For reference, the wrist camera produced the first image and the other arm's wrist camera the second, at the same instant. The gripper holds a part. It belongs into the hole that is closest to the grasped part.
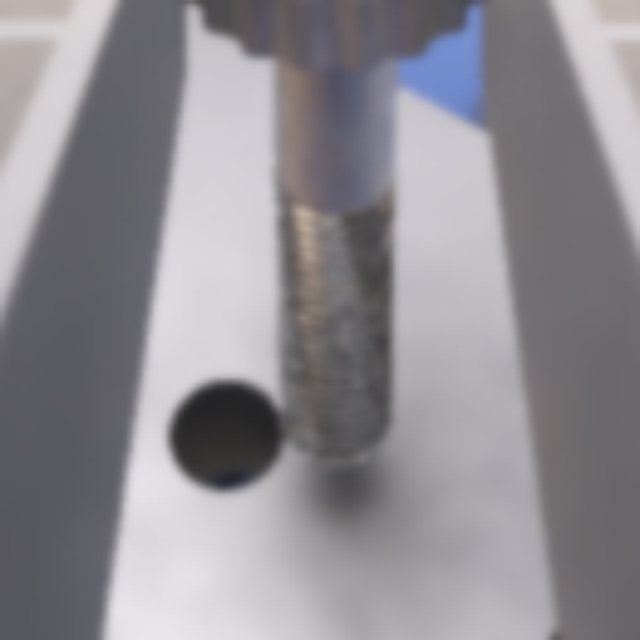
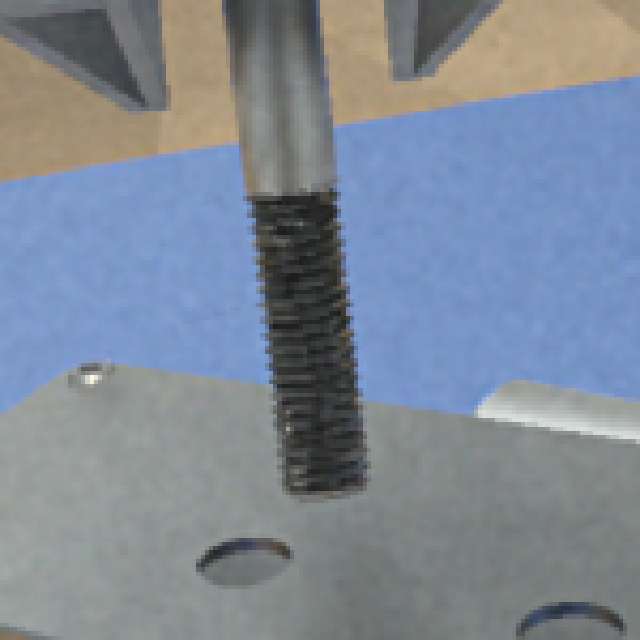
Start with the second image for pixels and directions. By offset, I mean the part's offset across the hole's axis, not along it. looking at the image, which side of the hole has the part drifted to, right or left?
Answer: right

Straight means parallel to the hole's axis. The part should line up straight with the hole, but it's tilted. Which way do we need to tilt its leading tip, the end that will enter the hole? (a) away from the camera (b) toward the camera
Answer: a

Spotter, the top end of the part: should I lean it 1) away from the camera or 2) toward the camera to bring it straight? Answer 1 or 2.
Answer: 2

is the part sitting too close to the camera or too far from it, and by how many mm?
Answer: too close to the camera, 3 mm
